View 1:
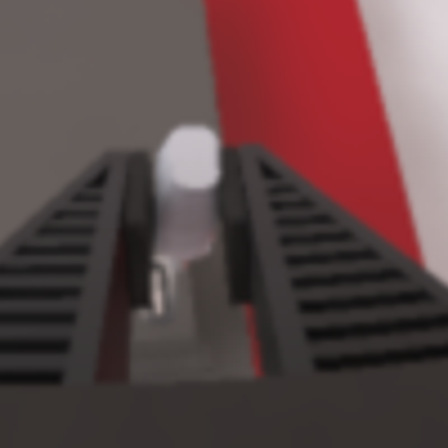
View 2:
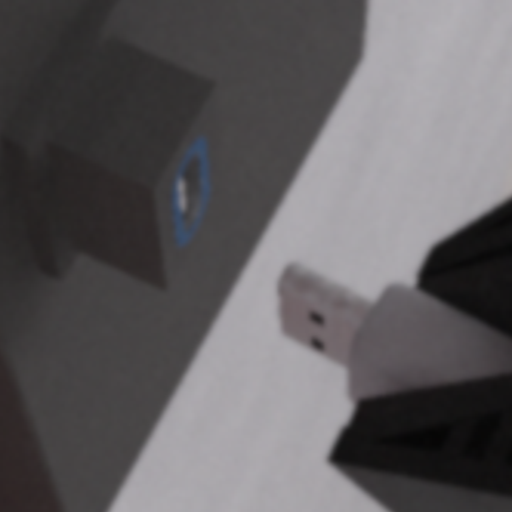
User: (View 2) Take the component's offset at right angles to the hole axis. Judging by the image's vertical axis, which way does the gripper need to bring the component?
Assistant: Up
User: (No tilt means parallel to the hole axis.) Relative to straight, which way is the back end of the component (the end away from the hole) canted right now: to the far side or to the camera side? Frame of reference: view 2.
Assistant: Camera side
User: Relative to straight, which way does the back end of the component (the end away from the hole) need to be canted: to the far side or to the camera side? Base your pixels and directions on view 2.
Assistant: Far side
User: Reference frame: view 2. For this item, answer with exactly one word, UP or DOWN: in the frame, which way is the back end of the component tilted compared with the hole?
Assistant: DOWN
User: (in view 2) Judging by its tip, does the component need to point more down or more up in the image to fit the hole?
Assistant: down
